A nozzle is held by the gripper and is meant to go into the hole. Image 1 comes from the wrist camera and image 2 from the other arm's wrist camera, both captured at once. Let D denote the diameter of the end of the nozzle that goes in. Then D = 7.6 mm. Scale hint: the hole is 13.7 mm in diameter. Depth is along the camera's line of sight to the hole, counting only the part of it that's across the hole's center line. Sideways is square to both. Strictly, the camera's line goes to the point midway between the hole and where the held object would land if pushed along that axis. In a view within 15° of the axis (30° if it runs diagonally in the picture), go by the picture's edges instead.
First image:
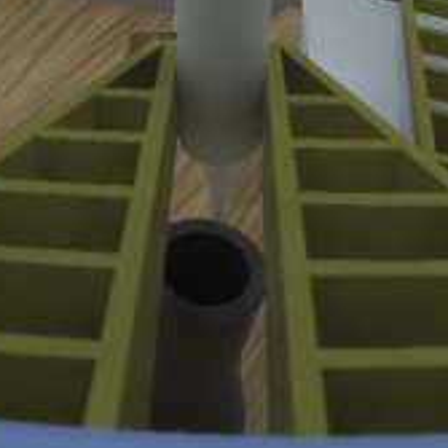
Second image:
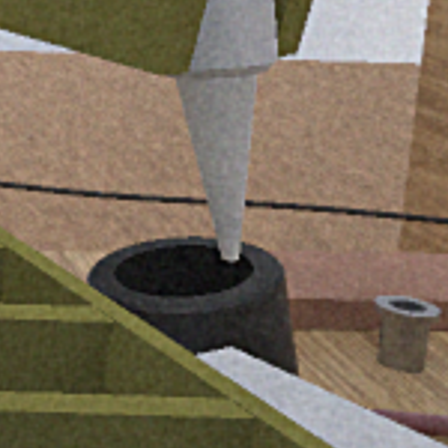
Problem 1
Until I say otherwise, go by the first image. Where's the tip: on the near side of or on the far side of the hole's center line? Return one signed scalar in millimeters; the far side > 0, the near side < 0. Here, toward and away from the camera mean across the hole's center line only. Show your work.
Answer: The first image: tip at (217, 215), hole at (205, 268)
The second image: tip at (230, 258), hole at (182, 269)
Let g be the gap along the axis, d the offset away from the first image's camera, and s the offset to the right in the first image
s ≈ -0.4 mm
In the first image it looks 8.2 mm out along the axis: 0.58 g + 0.81 d = 8.2
In the second image it looks 0.8 mm out along the axis: 0.92 g - 0.33 d - 0.22 s = 0.8
Solving: g = 3.5 mm, d = 7.6 mm
Answer: 7.6
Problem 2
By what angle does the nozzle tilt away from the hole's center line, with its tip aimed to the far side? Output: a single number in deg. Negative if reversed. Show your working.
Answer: If it were straight, the nozzle would be seen about 39° from end-on
It's seen about 35° from end-on
Its tail end leans 39 - 35 = 4° to the near side, so its tip points to the far side
Answer: 4
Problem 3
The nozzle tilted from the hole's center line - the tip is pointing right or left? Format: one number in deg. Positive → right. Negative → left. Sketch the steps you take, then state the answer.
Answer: Tip at (217, 215)
30 mm back along its center line: (220, 83)
If it were straight, that would be at (255, 76)
The difference has a component of 31.4 px left
At about 7.72 px/mm, that's 31.4 / 7.72 = 4.1 mm
Its tail end leans asin(4.1 / 30) = 8° that way, so its tip points right
Answer: 8
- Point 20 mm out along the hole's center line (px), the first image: (228, 185)
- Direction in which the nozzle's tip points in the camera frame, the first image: [-0.03, 0.75, 0.66]
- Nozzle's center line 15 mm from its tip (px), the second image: (218, 109)
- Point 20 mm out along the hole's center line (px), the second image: (154, 89)
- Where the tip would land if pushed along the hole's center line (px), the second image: (235, 291)
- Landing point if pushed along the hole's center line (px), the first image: (213, 229)
